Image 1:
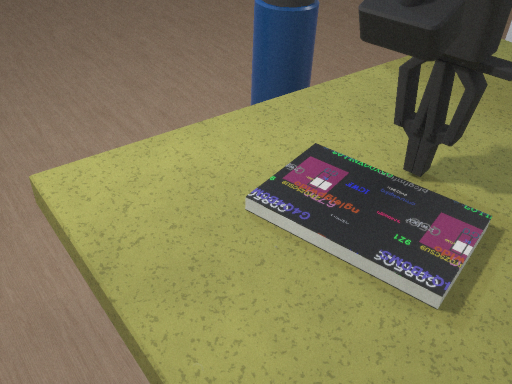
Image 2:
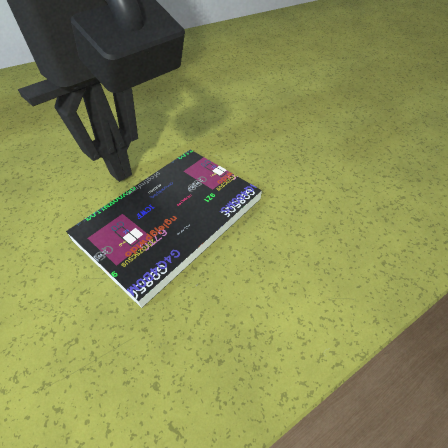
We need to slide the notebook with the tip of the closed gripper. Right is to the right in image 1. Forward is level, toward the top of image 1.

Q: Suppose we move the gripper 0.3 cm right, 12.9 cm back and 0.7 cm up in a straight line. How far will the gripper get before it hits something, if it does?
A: About 3.0 cm
